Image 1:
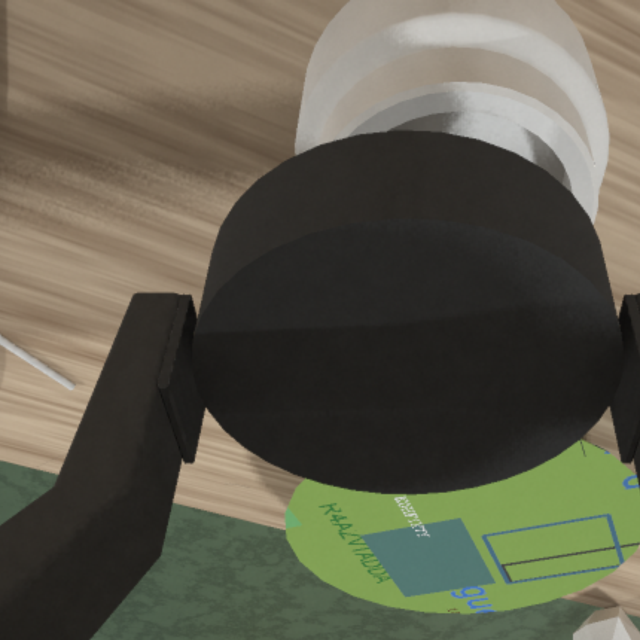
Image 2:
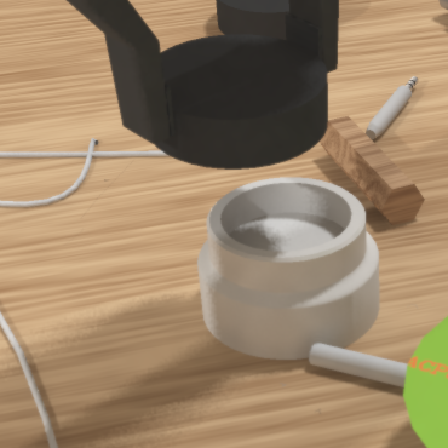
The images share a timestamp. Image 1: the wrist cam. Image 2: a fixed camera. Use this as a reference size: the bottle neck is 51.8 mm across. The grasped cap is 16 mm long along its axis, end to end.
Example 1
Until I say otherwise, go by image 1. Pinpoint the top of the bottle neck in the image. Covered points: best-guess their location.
x=454, y=216
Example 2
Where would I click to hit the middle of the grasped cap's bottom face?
x=407, y=294
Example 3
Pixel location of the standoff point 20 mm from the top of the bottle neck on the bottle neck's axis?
x=459, y=292
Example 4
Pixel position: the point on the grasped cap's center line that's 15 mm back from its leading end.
x=407, y=375
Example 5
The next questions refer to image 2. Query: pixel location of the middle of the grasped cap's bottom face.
x=237, y=123
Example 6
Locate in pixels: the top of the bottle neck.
x=286, y=215
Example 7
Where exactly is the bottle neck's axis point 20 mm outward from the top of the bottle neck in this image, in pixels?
x=283, y=160
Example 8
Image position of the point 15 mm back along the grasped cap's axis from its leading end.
x=235, y=78
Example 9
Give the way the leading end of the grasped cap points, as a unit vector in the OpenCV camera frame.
[-0.02, 0.77, 0.64]
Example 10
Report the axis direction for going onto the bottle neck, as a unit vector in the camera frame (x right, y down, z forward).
[0.01, 0.78, 0.62]
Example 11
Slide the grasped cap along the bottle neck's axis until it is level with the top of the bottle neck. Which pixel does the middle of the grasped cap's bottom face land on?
x=244, y=212
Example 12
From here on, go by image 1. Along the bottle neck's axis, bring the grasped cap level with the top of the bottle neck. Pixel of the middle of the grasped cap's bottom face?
x=407, y=165
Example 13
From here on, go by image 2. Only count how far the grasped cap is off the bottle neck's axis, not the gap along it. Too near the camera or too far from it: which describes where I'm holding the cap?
Too far from it.
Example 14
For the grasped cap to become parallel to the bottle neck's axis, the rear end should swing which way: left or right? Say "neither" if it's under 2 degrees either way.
neither
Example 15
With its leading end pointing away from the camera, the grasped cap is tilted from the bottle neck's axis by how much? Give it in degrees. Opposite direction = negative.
1.4
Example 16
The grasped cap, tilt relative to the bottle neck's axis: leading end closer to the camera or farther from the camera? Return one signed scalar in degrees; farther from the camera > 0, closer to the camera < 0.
1.4
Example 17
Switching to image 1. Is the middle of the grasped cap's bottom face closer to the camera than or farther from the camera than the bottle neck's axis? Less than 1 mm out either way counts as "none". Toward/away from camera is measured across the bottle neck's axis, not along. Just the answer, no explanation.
Closer
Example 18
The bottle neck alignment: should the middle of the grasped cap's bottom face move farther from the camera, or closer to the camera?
Farther
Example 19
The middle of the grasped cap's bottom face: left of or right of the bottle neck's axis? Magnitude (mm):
Left, 7.9 mm
